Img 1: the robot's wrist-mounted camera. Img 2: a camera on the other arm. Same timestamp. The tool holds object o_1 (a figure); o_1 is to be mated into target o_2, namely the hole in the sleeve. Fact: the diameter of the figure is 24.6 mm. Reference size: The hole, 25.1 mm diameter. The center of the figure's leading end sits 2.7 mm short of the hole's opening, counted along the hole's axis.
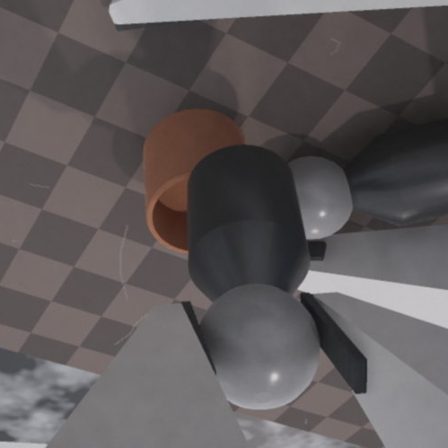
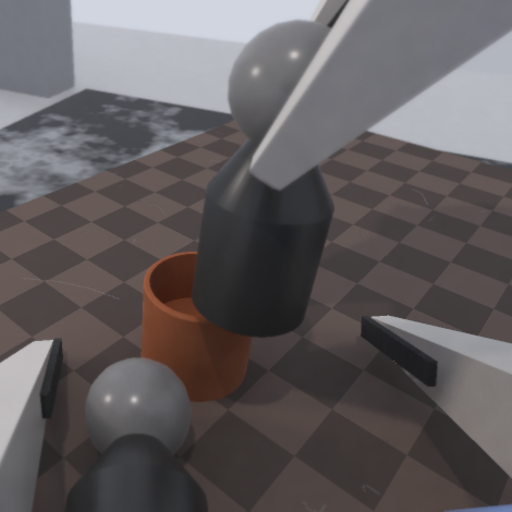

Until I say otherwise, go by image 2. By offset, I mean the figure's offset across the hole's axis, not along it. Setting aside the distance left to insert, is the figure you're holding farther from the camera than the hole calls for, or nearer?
Nearer
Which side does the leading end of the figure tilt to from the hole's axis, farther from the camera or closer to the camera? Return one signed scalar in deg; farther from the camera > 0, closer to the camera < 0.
-4
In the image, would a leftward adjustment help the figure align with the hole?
Yes
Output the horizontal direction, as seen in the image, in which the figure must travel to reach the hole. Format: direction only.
left
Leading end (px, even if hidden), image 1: (240, 186)
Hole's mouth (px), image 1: (203, 215)
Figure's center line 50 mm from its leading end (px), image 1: (259, 364)
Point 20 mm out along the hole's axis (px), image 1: (212, 276)
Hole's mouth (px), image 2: (202, 282)
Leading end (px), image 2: (247, 302)
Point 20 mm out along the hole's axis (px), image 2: (210, 208)
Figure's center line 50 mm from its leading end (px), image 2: (296, 63)
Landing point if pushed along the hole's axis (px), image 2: (245, 312)
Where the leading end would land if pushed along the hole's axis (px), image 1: (238, 179)
